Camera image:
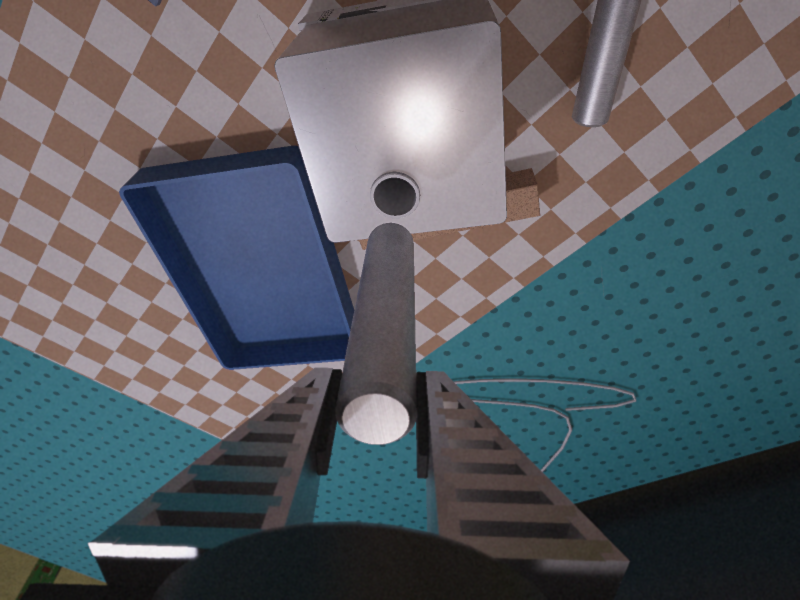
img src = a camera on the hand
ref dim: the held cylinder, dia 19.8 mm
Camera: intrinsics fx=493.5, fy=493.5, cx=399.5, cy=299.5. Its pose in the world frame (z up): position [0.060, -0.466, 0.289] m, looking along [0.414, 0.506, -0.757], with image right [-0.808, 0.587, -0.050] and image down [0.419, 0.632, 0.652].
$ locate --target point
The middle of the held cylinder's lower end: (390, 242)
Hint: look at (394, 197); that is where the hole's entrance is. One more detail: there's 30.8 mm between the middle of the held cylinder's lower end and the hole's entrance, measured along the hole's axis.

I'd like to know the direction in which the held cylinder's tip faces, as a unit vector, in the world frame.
[0.14, 0.14, -0.98]
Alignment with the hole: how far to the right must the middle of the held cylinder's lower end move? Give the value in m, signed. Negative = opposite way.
-0.0005
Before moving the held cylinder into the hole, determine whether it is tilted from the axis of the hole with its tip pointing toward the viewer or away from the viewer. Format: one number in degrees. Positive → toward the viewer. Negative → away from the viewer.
-12
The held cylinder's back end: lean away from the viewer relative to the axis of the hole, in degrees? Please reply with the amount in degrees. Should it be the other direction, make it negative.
-12
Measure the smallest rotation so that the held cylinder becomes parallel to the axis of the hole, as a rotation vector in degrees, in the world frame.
[-8, 8, 0]
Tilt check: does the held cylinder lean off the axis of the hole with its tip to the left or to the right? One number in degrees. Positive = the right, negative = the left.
-1
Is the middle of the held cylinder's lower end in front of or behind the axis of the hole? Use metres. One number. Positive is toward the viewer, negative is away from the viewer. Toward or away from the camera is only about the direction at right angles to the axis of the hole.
-0.0049
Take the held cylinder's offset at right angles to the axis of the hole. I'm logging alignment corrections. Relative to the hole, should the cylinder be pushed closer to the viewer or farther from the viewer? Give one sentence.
It should be pushed closer to the viewer.
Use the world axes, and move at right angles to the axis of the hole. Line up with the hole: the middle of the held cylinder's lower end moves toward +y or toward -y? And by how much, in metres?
0.0040 m -y
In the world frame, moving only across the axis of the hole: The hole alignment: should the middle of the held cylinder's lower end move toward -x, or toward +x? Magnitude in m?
0.0029 m -x
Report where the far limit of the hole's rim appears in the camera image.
(392, 215)
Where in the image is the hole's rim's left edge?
(373, 194)
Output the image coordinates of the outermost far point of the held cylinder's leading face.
(388, 259)
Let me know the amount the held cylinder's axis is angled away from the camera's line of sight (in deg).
23
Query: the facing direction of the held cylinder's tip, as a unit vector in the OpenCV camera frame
[0.02, -0.49, 0.87]
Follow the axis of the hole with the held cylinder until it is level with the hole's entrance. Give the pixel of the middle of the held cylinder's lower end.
(394, 206)
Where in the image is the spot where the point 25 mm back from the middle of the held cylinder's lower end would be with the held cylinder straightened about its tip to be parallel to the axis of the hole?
(386, 278)
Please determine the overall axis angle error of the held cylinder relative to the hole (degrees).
12
